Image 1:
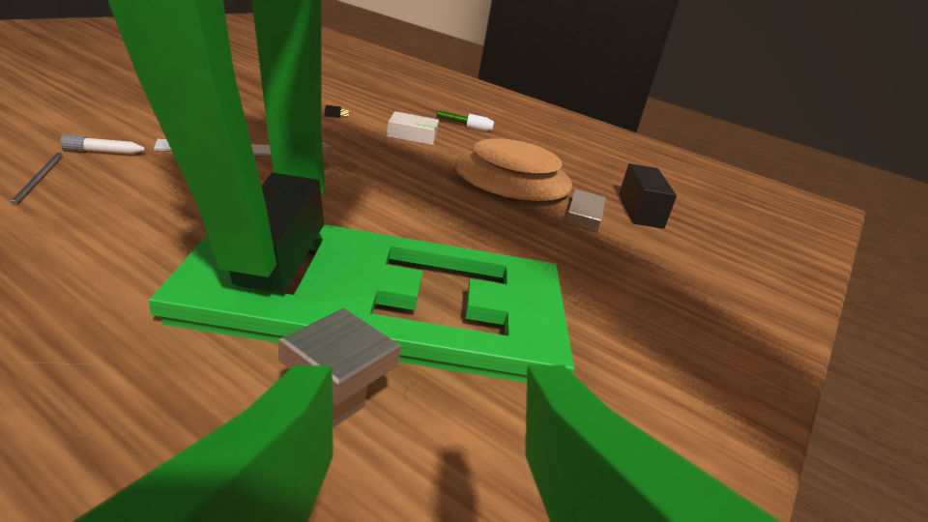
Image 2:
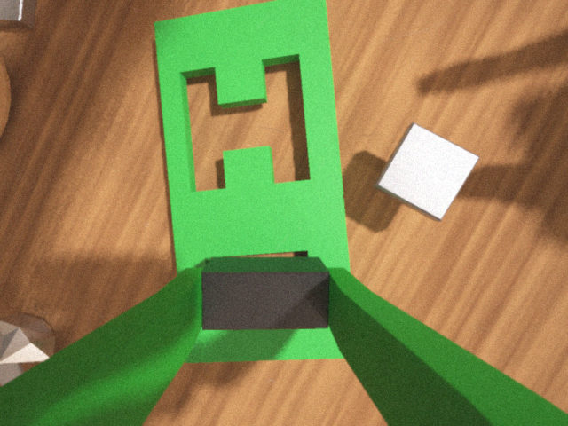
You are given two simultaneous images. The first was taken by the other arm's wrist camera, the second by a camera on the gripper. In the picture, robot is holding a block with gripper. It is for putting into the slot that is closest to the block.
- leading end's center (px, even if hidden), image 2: (266, 280)
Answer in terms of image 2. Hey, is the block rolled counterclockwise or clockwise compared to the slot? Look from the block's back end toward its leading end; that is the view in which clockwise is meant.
clockwise
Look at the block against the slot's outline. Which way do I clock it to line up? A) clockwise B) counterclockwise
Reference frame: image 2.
B
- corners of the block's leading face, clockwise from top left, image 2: (214, 257), (317, 257), (316, 302), (214, 303)
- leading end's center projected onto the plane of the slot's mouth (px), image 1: (281, 266)
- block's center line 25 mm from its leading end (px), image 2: (266, 299)
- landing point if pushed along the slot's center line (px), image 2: (269, 277)
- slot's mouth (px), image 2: (257, 280)
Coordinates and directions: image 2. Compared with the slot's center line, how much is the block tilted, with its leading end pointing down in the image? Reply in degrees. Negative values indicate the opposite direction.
-4.6
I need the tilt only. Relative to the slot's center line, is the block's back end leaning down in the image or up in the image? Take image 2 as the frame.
down
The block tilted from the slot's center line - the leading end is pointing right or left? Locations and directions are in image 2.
left
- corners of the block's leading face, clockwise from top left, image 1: (279, 219), (322, 226), (283, 292), (234, 284)
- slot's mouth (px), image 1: (282, 260)
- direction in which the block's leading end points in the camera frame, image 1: [-0.06, 0.76, 0.64]
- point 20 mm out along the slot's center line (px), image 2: (248, 290)
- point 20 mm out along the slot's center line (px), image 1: (283, 223)
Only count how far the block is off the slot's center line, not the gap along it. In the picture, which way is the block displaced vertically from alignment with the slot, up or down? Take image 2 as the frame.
Up
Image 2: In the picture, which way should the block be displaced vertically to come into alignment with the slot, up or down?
Down
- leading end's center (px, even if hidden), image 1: (281, 253)
